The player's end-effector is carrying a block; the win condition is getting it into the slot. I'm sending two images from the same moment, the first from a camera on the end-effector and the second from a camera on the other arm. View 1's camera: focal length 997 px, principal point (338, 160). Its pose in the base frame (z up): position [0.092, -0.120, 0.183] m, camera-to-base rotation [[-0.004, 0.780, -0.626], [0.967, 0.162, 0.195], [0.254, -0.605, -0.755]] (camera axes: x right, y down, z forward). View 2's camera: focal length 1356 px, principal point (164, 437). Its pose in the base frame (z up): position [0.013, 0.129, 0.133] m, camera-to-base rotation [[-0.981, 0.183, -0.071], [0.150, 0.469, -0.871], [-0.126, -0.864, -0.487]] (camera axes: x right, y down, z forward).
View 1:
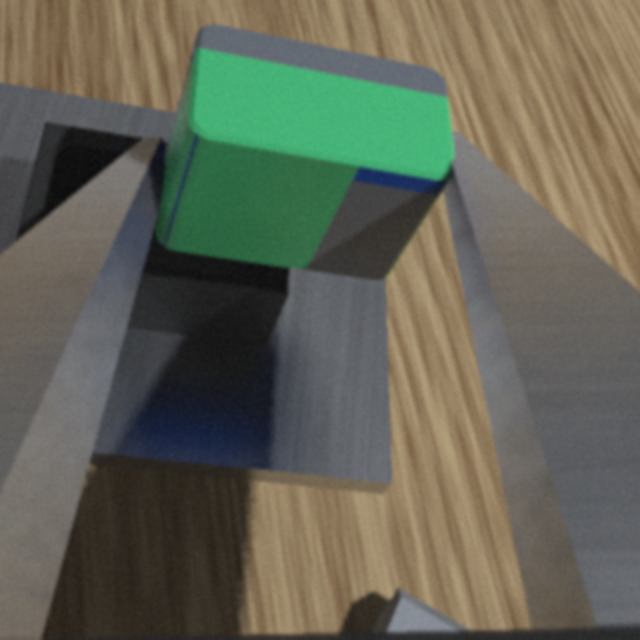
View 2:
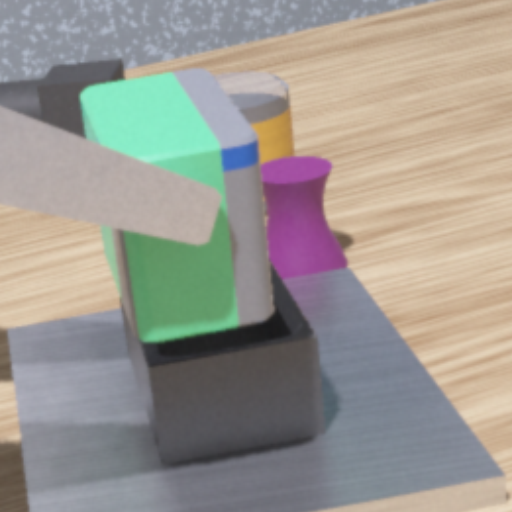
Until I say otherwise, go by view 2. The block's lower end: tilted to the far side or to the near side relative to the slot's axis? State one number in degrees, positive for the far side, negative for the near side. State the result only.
+2
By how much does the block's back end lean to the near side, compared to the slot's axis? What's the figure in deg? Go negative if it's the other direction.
+2
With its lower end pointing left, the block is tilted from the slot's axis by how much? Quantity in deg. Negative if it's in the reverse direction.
0
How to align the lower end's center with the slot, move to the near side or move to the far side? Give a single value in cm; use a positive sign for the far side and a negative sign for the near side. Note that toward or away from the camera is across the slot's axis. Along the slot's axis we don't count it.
+2.0
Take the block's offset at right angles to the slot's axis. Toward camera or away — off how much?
20 mm toward the camera.
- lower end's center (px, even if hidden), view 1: (277, 211)
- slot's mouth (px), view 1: (163, 204)
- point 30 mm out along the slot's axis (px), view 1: (185, 102)
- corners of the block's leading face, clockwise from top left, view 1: (169, 143), (382, 180), (387, 280), (157, 246)
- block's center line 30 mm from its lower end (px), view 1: (324, 105)
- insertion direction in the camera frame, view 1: [-0.25, 0.60, 0.75]
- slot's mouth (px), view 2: (208, 298)
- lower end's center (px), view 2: (184, 283)
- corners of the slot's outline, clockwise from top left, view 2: (132, 269), (247, 249), (295, 331), (162, 355)
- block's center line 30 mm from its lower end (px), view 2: (164, 120)
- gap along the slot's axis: 1.2 cm
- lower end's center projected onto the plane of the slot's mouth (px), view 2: (192, 345)
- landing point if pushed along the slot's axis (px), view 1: (263, 248)
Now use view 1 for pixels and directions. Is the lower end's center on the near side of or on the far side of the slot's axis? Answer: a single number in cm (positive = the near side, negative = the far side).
+0.4
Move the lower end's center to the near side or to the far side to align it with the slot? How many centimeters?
far side, 0.4 cm
